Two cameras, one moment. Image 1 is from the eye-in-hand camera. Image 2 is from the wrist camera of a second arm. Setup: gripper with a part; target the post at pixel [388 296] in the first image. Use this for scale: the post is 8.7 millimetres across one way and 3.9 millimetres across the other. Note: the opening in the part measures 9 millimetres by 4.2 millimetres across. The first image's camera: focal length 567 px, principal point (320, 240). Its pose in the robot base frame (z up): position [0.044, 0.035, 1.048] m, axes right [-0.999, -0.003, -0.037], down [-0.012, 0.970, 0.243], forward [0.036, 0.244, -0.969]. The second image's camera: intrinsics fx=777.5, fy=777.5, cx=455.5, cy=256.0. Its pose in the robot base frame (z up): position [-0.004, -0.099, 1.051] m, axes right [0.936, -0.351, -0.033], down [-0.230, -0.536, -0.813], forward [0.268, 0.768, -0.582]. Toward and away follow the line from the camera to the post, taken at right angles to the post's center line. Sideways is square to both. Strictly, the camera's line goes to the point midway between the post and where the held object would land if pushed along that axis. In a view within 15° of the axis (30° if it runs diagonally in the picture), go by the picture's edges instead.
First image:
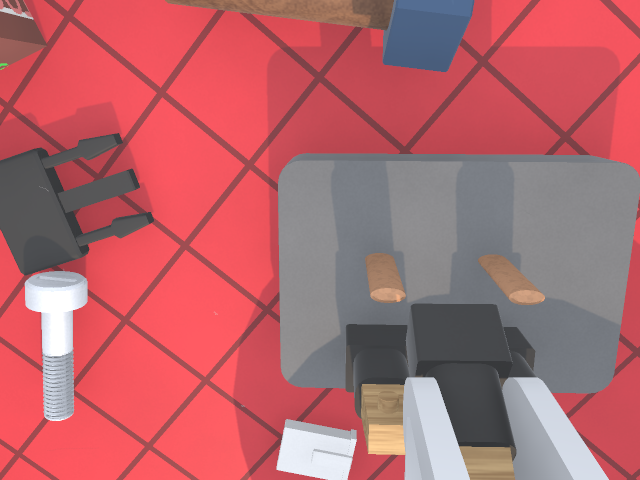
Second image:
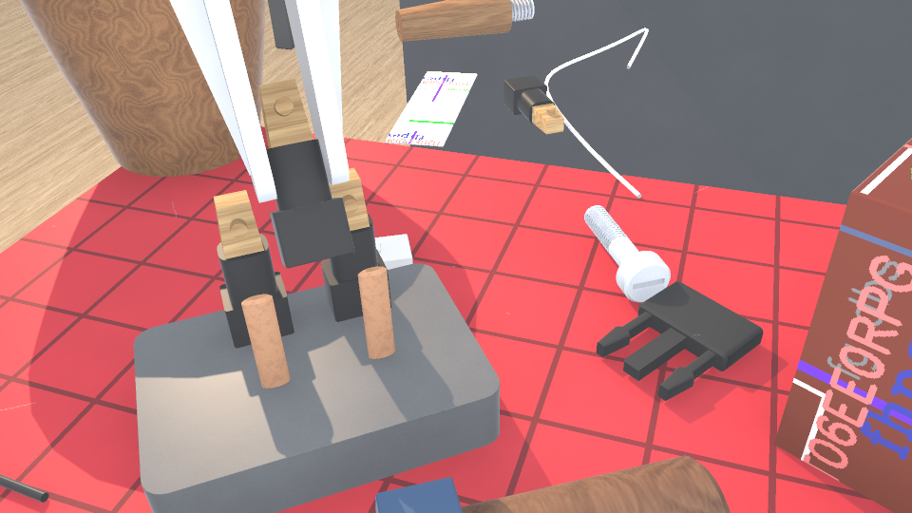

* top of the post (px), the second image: (371, 269)
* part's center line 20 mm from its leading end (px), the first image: (463, 398)
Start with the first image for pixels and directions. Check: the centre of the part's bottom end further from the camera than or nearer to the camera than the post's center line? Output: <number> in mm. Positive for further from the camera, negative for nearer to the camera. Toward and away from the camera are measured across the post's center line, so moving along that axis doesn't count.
9.5
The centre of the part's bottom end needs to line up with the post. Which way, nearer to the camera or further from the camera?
nearer
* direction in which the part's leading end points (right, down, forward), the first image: [0.02, -0.68, 0.73]
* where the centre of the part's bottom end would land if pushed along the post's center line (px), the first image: (446, 315)
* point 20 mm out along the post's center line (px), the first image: (395, 329)
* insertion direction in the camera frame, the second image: [0.03, 0.81, 0.58]
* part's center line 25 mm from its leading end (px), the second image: (297, 173)
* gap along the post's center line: 4.9 mm
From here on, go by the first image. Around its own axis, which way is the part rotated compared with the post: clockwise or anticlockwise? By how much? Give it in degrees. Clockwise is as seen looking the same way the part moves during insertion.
anticlockwise, 0.1 degrees
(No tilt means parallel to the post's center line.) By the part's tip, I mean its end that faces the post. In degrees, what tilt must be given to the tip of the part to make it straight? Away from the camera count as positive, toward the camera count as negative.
+27.5°
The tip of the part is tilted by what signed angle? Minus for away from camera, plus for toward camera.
+27.5°
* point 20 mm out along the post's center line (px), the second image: (364, 211)
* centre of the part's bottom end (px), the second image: (318, 258)
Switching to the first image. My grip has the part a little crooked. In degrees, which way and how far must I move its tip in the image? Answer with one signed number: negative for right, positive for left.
9.5°
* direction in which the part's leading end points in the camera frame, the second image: [0.21, 0.97, 0.14]
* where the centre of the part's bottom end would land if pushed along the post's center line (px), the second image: (320, 272)
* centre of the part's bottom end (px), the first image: (449, 323)
